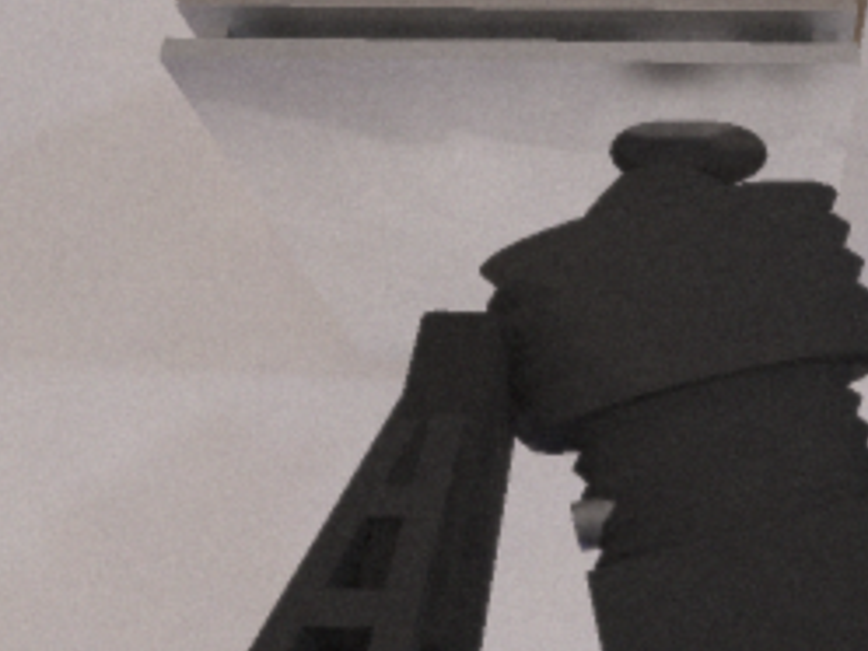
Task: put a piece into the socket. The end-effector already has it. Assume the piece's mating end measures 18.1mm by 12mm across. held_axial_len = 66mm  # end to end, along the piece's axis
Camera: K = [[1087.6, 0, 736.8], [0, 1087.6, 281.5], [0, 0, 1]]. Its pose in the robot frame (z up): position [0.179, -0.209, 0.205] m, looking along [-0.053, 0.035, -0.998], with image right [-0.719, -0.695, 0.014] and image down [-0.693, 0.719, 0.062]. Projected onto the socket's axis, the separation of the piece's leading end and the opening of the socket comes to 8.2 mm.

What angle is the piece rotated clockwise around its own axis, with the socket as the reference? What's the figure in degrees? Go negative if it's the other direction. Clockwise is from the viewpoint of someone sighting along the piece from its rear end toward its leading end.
0
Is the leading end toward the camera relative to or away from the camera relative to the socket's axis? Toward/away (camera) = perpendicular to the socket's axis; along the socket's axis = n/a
Toward
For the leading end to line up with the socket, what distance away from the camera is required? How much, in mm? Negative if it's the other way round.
6
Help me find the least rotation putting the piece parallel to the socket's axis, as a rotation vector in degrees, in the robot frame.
[-7, 4, -13]
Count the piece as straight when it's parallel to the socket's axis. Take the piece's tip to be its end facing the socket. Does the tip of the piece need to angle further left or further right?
Further right
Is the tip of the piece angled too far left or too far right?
Too far left
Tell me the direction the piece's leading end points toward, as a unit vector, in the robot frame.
[0.74, -0.40, -0.55]
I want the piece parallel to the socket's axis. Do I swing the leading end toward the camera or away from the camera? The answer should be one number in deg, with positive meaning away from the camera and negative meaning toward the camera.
-3
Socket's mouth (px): (688, 155)
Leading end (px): (648, 179)
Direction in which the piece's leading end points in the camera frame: [-0.26, -0.83, 0.49]
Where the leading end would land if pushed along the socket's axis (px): (650, 125)
